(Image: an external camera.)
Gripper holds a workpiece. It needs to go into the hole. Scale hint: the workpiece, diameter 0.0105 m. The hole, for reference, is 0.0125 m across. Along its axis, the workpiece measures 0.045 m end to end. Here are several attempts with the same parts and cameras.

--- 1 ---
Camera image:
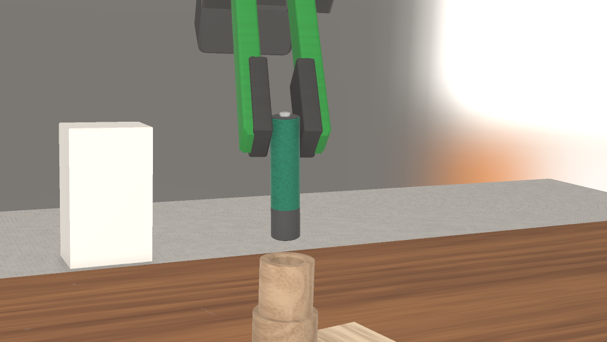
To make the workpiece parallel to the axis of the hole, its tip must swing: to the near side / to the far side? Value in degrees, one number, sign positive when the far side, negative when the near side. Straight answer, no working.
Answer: -6
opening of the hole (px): (287, 259)
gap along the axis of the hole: 7 mm

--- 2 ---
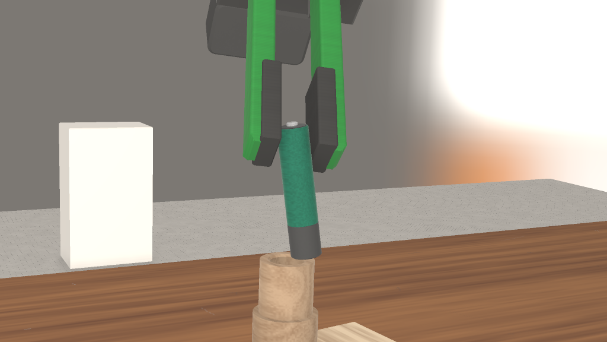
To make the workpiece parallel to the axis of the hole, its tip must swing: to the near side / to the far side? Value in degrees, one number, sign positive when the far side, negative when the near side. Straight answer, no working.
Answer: -2
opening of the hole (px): (287, 259)
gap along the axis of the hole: 6 mm
